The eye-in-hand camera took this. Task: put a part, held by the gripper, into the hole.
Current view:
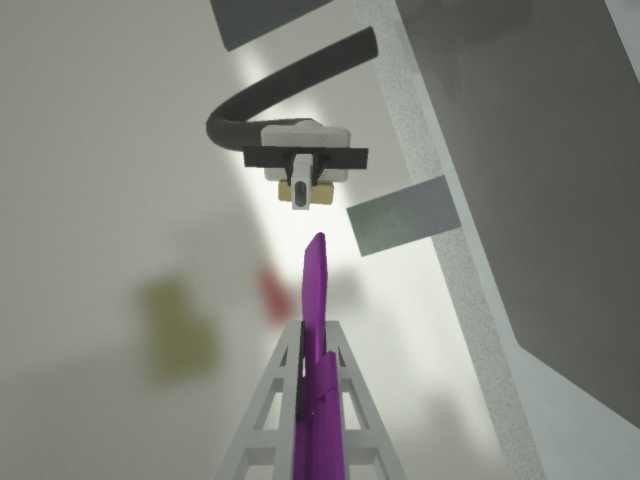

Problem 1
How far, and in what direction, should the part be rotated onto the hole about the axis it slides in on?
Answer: 32 degrees counterclockwise
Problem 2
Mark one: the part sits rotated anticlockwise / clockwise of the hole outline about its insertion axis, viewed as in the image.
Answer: clockwise
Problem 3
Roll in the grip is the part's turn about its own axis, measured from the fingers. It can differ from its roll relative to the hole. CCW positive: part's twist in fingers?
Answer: -32°
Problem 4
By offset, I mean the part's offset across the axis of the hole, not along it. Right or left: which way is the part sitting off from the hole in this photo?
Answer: right
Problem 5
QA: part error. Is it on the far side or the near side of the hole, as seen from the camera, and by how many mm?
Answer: Far side, 6.3 mm
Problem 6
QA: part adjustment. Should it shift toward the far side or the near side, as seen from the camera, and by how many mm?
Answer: Near side, 6.3 mm
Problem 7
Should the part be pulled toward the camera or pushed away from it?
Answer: pulled
